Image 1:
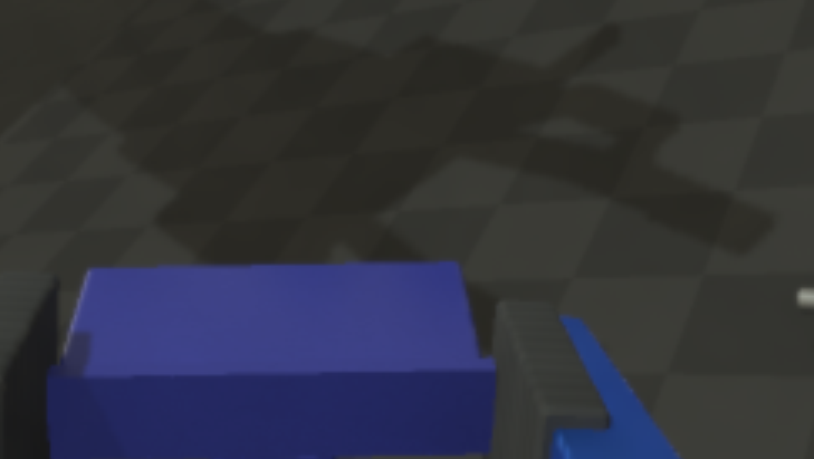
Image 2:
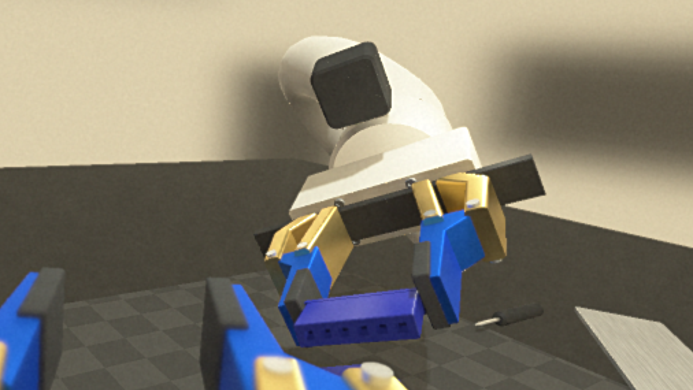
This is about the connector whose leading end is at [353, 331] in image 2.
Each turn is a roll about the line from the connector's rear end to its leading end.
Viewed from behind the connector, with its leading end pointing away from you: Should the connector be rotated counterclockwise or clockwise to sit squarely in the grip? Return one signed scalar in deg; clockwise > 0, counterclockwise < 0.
4.5
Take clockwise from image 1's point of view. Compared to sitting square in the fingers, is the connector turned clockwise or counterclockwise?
Counterclockwise
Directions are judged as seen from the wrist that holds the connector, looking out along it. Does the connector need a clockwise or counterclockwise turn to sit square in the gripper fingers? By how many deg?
Clockwise, 4.5°
